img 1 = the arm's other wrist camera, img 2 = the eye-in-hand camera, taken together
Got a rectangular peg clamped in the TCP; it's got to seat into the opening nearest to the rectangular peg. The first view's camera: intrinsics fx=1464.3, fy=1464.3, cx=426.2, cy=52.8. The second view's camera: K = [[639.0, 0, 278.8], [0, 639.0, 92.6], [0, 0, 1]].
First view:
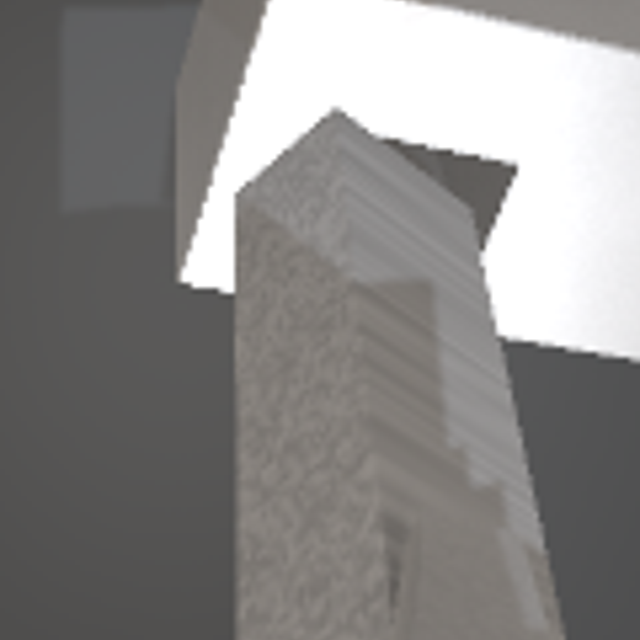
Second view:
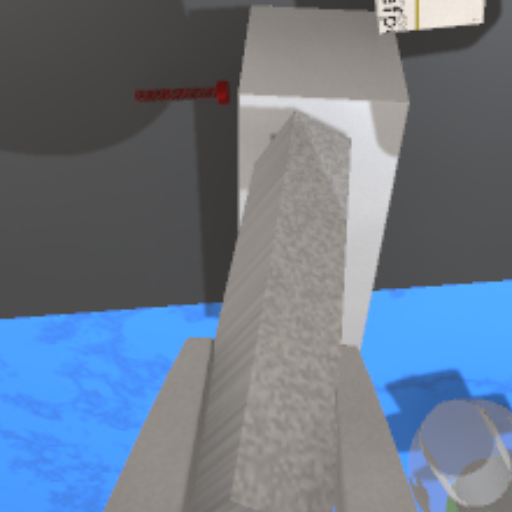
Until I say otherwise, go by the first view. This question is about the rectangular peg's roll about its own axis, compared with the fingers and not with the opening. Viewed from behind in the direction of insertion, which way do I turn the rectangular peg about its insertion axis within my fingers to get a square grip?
Anticlockwise
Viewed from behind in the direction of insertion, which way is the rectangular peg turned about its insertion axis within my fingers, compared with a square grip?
Clockwise
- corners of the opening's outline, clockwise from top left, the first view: (336,126), (520,164), (472,276), (294,244)
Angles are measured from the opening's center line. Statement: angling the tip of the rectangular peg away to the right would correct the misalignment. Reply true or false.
false
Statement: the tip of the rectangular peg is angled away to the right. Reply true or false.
true
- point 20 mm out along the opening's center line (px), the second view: (299,229)
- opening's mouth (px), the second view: (300,166)
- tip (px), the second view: (301,151)
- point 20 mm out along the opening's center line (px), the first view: (436,325)
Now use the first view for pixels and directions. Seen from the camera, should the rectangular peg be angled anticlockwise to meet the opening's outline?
Yes
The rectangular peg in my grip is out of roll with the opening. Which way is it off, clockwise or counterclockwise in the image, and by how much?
Clockwise, by 27°.
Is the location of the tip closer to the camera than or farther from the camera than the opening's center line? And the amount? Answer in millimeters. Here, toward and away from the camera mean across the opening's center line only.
closer, 2.7 mm
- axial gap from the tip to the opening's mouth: 1.1 mm
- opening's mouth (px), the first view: (407,204)
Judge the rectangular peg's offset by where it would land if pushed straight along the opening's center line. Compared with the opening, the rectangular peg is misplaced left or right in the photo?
Left
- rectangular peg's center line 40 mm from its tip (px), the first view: (390,509)
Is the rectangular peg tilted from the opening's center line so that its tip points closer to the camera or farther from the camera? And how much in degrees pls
closer, 4 deg
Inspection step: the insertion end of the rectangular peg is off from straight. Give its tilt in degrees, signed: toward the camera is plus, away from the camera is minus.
4°
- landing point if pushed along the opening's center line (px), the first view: (353,195)
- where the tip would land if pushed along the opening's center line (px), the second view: (301,148)
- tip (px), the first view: (354,201)
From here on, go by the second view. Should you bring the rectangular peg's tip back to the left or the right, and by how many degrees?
The left, 5°
